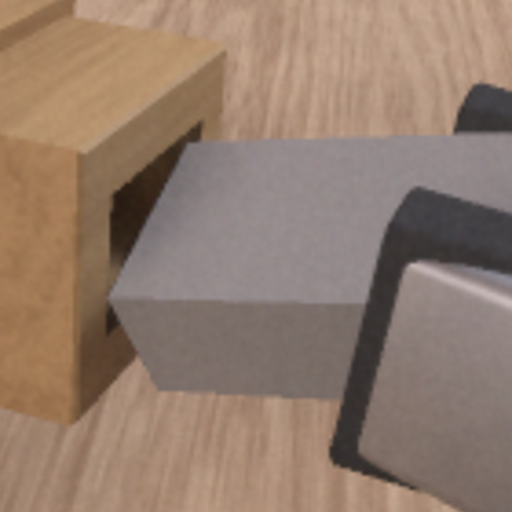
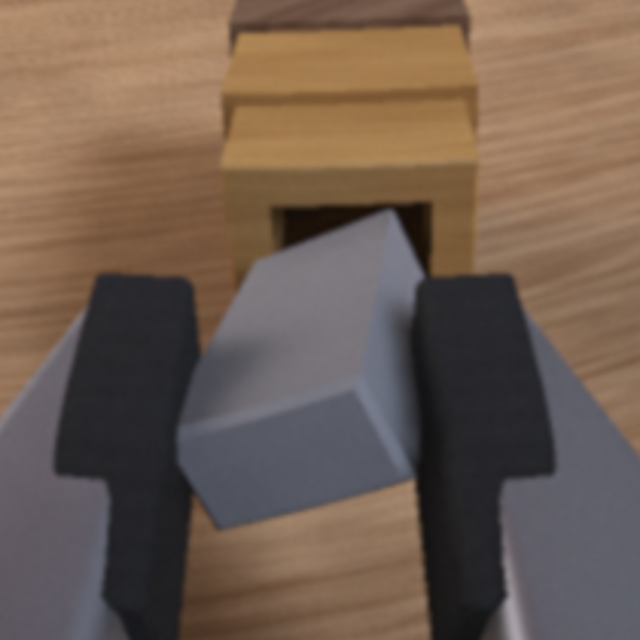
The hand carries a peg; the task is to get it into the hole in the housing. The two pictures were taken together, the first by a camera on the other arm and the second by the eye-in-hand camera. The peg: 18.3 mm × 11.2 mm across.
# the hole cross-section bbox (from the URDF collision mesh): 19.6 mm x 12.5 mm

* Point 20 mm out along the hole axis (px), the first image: x=385, y=271
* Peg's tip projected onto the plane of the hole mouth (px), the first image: x=148, y=260
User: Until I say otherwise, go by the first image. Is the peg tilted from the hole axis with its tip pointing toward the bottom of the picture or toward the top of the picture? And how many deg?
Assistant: 10° down
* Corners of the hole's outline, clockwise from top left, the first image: x=111, y=194, x=202, y=118, x=194, y=247, x=106, y=337
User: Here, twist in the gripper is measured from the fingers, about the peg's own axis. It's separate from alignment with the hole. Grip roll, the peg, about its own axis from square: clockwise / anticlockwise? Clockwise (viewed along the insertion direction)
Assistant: Anticlockwise
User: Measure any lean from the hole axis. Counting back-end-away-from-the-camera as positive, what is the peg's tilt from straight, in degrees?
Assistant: -11 degrees
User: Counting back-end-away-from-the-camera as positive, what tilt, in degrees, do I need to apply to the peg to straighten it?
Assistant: 11 degrees
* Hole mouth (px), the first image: x=156, y=223
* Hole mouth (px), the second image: x=352, y=246
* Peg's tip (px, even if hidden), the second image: x=342, y=272
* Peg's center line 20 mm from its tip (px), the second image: x=320, y=346
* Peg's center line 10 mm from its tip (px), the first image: x=272, y=265
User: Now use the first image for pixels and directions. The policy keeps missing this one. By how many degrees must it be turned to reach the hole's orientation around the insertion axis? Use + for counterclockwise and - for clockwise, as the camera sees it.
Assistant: -24°
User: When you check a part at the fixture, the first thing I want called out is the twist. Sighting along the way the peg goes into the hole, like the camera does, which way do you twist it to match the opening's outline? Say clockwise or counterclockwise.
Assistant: clockwise
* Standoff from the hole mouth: 1.5 mm
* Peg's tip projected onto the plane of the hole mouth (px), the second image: x=342, y=265
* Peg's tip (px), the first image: x=165, y=264
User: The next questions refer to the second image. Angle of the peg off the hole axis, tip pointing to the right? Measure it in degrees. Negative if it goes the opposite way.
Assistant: 6
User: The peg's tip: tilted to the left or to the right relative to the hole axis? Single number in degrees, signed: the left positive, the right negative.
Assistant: -6
